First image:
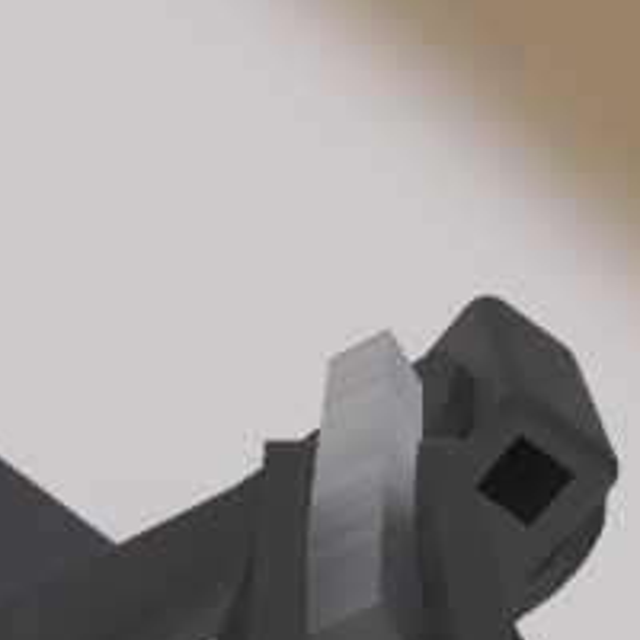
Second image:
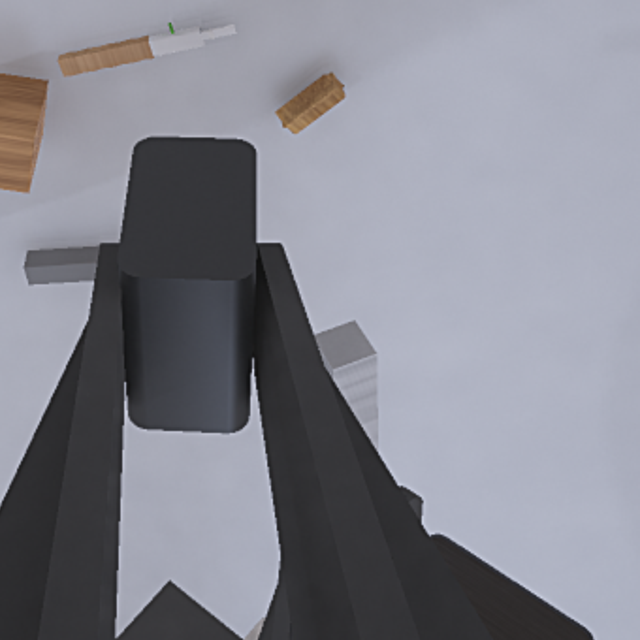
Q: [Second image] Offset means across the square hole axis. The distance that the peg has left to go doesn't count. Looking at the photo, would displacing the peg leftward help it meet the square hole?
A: Yes

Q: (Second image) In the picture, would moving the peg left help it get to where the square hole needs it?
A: Yes

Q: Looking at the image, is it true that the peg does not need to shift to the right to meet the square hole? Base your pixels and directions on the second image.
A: Yes

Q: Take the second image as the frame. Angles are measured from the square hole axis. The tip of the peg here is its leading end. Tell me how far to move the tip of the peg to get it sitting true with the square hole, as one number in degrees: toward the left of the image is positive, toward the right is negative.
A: -6°

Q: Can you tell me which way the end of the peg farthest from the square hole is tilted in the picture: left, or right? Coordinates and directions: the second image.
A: Right

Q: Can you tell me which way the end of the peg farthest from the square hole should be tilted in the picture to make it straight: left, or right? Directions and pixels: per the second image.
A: Left
